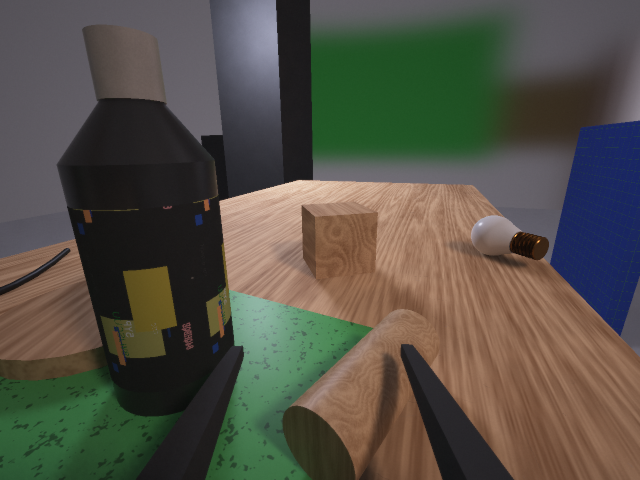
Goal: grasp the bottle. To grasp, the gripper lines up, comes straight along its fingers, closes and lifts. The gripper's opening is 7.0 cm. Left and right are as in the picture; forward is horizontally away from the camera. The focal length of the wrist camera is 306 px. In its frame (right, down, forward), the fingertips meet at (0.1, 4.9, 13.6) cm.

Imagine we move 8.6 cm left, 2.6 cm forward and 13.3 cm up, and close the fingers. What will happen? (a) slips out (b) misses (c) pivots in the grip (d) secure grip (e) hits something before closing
a

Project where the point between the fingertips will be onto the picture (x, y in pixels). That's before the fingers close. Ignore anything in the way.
(103, 26)

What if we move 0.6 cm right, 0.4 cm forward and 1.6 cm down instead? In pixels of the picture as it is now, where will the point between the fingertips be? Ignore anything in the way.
(334, 373)
